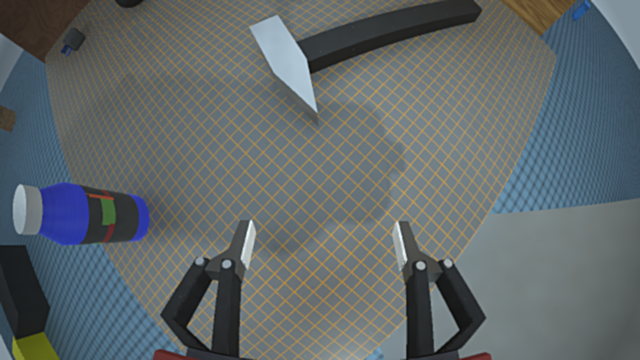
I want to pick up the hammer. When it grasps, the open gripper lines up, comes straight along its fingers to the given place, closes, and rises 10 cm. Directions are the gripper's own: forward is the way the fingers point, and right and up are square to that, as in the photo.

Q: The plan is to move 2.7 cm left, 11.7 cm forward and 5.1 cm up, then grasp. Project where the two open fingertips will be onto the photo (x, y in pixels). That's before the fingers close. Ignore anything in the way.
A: (246, 75) and (340, 72)

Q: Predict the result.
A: It's held firmly, and lifts cleanly.

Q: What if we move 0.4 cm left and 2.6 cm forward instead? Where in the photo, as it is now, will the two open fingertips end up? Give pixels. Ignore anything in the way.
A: (256, 194) and (380, 195)

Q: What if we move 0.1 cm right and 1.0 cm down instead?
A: (259, 236) and (392, 237)
